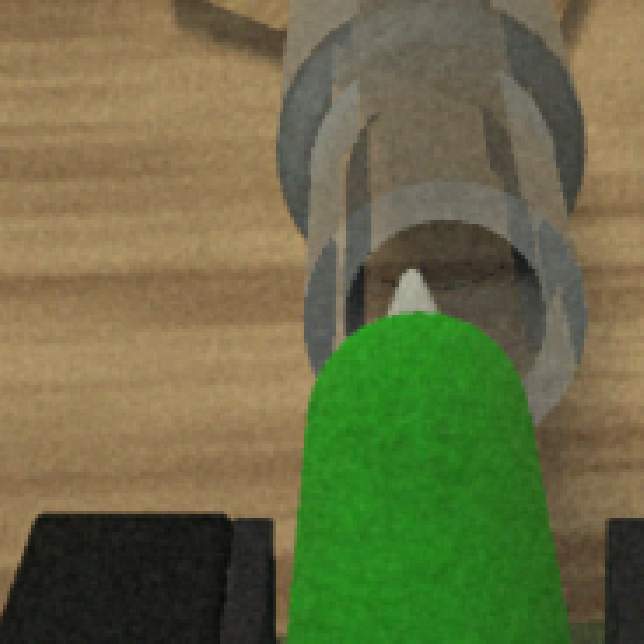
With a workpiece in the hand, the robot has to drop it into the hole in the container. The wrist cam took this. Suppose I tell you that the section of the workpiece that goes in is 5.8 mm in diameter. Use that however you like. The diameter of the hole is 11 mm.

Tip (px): (412, 281)
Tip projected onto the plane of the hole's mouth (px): (411, 261)
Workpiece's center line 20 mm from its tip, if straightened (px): (421, 470)
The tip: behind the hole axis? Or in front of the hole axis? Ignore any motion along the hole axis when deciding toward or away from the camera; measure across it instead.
In front
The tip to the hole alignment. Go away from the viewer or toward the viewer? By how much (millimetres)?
3.4 mm away
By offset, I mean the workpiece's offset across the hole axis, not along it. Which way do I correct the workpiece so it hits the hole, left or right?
right
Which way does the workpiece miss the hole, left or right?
left
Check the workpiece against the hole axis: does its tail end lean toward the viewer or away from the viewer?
Toward
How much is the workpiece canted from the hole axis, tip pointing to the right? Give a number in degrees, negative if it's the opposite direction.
0
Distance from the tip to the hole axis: 3.8 mm
